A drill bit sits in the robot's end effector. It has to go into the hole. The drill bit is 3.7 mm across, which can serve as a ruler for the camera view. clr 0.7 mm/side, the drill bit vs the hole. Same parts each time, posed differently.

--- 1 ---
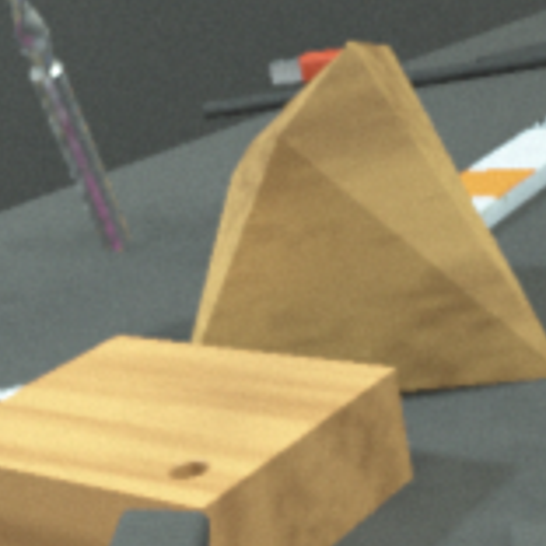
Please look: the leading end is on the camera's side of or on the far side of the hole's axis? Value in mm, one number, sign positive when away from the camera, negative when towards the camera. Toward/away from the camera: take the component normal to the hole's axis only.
2
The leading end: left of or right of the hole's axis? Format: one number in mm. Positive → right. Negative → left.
-3
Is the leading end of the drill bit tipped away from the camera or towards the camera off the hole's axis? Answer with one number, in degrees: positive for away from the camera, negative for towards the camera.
23
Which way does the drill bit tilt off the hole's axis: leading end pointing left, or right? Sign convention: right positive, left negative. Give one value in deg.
9
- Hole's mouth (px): (189, 468)
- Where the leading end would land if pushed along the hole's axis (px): (162, 467)
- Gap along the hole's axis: 30 mm

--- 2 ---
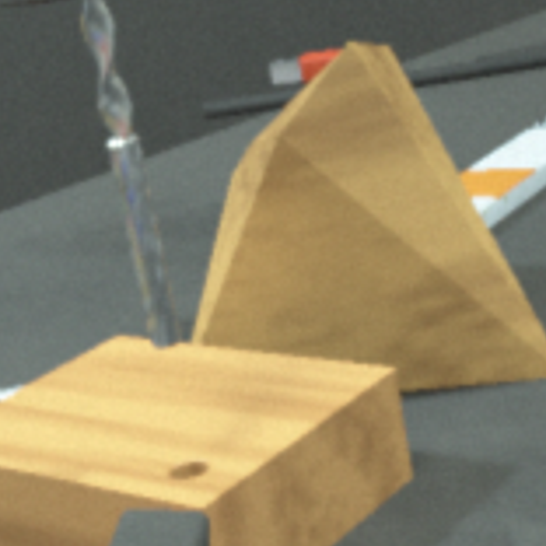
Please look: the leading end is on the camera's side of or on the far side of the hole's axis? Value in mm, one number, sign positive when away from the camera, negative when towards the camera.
-2
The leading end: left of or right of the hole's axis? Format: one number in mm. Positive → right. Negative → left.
0
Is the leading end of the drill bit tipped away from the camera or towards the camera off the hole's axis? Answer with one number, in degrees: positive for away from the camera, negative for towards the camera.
2
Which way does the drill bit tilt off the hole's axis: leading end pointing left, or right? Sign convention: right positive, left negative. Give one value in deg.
1
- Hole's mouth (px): (189, 468)
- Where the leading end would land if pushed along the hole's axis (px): (192, 475)
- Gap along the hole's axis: 18 mm

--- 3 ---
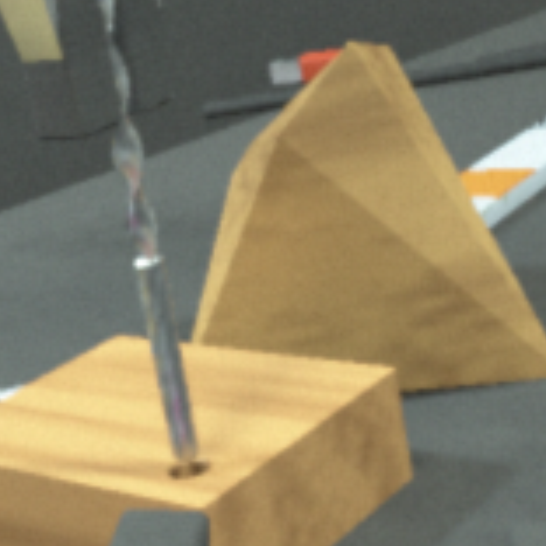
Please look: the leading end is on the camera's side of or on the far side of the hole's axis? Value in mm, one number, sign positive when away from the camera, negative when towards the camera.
0
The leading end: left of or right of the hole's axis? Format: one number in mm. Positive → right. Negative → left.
0
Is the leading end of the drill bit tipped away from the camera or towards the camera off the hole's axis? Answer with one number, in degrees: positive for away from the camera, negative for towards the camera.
0
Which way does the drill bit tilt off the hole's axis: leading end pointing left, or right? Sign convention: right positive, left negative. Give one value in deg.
0
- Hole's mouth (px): (189, 468)
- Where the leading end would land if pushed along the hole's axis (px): (189, 468)
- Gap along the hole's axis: 2 mm

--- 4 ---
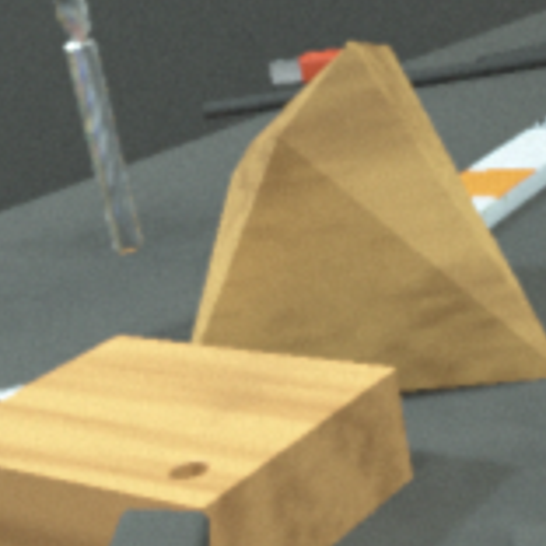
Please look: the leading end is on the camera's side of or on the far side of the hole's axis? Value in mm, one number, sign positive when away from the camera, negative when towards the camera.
3
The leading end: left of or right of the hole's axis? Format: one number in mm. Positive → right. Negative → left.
-2
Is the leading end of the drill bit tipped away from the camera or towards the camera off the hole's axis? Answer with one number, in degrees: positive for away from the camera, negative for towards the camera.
3
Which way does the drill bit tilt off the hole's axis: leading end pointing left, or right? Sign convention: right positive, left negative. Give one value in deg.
2
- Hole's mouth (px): (189, 468)
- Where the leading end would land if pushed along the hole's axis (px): (170, 461)
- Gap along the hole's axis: 29 mm

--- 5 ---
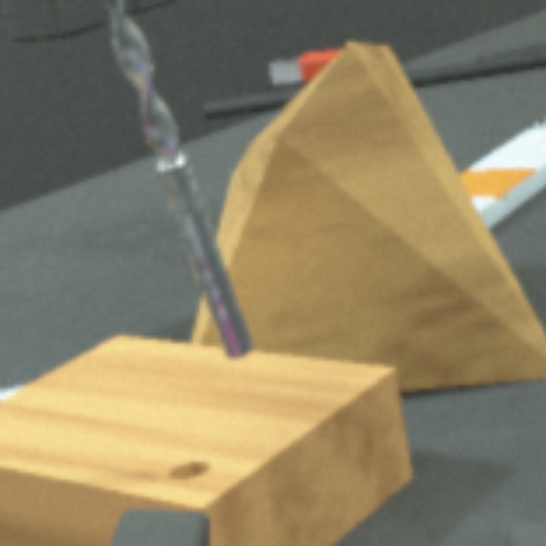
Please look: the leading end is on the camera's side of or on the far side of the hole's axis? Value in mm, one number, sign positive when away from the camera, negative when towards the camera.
-7
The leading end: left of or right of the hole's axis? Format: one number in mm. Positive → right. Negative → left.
9
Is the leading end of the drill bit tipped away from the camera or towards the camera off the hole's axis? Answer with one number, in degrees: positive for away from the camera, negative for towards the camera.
10
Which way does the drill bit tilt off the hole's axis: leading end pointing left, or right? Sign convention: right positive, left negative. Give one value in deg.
9
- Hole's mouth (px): (189, 468)
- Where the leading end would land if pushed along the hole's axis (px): (262, 476)
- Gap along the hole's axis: 16 mm

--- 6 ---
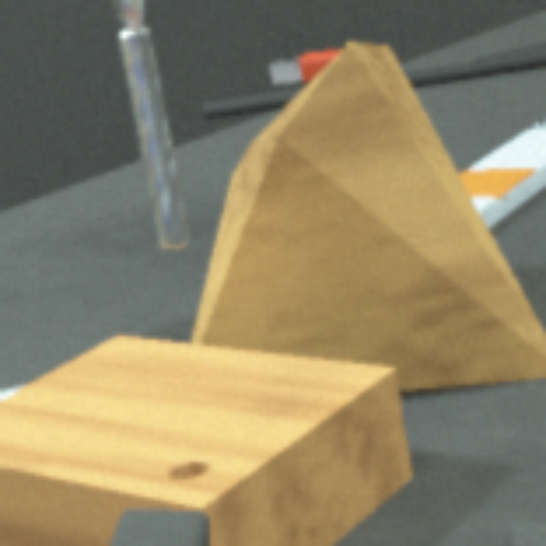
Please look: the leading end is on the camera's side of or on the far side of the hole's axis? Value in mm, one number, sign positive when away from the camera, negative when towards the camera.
-1
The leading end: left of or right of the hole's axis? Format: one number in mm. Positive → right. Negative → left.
3
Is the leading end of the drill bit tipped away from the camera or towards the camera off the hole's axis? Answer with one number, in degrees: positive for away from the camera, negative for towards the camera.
0
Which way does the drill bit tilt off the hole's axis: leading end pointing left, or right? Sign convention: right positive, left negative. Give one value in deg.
0
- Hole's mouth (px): (189, 468)
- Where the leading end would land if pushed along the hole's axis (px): (217, 467)
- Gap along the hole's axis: 30 mm

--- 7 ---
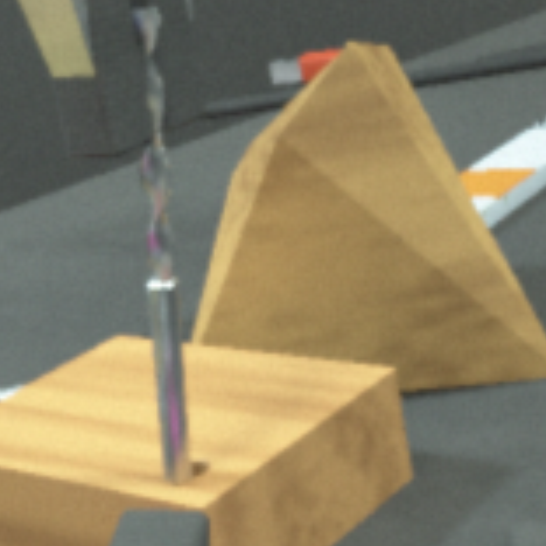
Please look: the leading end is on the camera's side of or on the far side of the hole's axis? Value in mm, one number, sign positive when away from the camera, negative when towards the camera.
-3
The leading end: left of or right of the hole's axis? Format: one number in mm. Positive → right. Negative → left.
-2
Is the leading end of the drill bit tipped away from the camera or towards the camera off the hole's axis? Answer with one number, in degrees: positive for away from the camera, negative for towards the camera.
4
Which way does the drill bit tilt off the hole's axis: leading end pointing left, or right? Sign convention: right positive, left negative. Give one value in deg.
-6
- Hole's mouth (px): (189, 468)
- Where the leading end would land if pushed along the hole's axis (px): (178, 480)
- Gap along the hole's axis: 0 mm

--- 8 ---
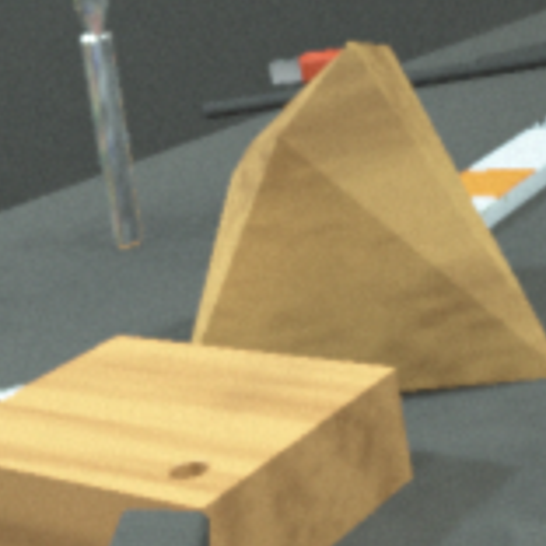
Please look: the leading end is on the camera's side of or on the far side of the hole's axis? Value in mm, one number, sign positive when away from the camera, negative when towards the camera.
3
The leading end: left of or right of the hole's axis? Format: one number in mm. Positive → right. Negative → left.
-2
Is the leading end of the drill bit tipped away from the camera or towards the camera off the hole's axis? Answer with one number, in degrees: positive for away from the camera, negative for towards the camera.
5
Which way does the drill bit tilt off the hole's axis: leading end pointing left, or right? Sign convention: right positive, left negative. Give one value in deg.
-2
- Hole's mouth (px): (189, 468)
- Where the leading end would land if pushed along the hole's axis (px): (172, 460)
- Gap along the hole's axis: 30 mm
